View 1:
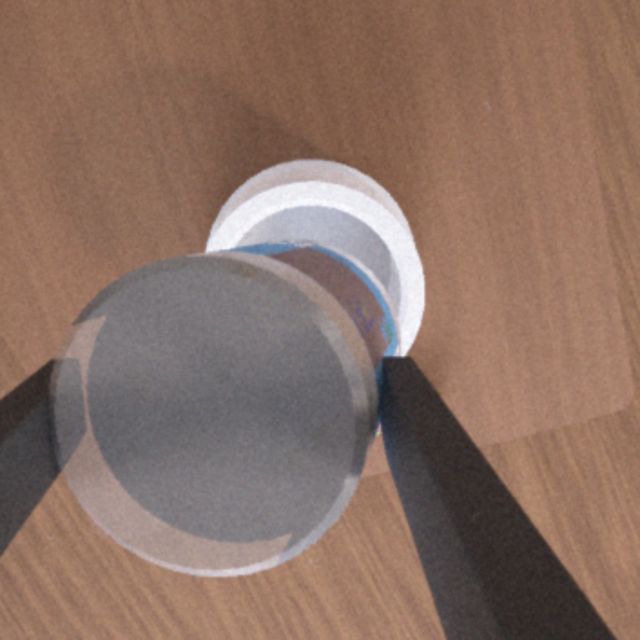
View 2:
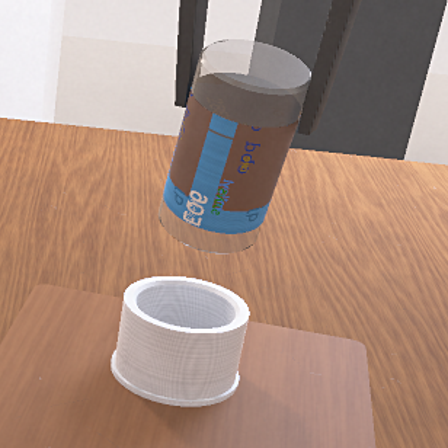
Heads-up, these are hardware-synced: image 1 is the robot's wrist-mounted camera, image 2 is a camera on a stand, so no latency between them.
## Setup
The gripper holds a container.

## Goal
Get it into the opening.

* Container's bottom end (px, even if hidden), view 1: [297, 344]
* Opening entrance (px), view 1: [311, 297]
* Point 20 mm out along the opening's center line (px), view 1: [311, 314]
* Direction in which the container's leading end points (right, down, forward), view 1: [0.16, -0.21, 0.96]
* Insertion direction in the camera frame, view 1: [0.00, -0.36, 0.93]
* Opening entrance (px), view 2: [186, 303]
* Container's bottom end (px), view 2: [207, 225]
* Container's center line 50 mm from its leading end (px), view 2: [232, 144]
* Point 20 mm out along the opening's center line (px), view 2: [192, 271]
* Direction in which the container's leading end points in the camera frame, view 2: [-0.13, 0.74, 0.66]
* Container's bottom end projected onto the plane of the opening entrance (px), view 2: [192, 304]
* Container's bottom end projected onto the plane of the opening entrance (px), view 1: [299, 300]
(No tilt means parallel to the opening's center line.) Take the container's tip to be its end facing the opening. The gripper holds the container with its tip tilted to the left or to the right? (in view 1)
The tip is tilted to the right.
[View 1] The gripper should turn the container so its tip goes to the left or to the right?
So the tip goes to the left.
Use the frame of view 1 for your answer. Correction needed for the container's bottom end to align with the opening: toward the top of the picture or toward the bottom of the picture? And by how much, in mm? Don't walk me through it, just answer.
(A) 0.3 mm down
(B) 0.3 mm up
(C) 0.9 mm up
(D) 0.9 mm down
C
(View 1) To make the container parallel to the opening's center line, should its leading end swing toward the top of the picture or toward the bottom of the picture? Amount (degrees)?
Up, 9°
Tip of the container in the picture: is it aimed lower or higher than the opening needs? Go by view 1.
lower
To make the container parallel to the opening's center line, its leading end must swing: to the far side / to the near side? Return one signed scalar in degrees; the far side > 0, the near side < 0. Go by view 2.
-11
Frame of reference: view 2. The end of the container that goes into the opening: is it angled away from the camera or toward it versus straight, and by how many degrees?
Away from the camera, 11°
